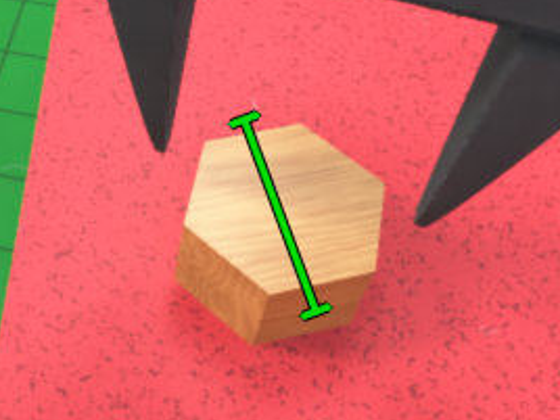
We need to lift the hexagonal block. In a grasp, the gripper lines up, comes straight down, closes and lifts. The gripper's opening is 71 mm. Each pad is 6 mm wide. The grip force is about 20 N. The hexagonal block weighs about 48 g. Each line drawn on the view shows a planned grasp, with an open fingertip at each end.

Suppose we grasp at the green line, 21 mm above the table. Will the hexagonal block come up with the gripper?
Yes.
